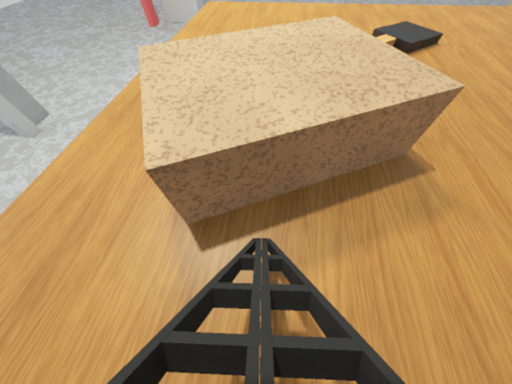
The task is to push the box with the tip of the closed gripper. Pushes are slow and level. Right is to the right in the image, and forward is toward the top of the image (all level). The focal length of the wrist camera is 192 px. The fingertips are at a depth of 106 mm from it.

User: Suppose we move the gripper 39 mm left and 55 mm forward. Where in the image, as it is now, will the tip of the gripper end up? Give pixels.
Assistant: (205, 167)

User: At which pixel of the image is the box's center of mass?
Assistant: (274, 101)

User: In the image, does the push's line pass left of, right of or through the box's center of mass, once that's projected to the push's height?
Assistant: Left of it

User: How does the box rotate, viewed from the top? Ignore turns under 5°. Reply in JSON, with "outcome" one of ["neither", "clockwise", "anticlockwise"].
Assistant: {"outcome": "clockwise"}
